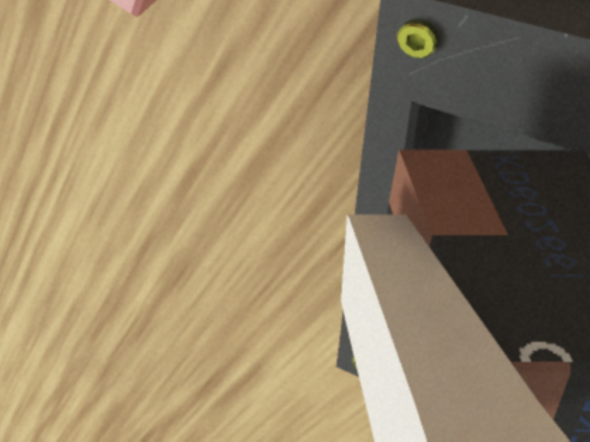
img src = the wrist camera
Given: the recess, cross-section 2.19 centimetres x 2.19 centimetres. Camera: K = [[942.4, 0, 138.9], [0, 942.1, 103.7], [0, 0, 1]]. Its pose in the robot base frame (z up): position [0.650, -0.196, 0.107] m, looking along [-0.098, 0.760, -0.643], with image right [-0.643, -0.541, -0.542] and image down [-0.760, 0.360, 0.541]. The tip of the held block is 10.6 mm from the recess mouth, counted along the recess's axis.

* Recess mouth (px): (487, 198)
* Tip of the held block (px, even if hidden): (472, 217)
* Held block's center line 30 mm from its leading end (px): (566, 425)
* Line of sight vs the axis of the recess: 43 degrees
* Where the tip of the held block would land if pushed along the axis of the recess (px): (498, 165)
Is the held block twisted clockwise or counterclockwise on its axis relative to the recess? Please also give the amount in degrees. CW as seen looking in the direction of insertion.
Clockwise, 2 degrees
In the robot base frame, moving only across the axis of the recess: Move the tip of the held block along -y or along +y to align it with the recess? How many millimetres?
+y, 4.4 mm
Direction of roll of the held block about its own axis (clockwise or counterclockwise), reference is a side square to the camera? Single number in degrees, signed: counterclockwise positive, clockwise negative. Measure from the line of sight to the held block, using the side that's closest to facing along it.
-28
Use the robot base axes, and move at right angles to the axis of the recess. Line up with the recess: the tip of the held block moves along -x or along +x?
-x
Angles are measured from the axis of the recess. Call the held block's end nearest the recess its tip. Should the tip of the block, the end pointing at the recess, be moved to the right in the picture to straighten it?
Yes
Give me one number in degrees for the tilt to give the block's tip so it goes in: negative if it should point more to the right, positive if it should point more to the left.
-32°
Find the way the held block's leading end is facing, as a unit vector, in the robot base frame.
[0.34, 0.43, -0.83]
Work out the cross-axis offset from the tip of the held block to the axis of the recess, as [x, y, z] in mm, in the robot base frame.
[-3.8, 4.4, 0.0]
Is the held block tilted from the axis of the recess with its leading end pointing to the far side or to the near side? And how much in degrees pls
Far side, 11 degrees
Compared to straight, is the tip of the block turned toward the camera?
No
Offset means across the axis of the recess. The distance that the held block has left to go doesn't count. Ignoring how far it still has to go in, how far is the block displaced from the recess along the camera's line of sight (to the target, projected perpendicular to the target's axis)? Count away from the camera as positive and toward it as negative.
-5.8 mm
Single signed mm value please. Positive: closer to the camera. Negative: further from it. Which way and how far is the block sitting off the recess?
5.8
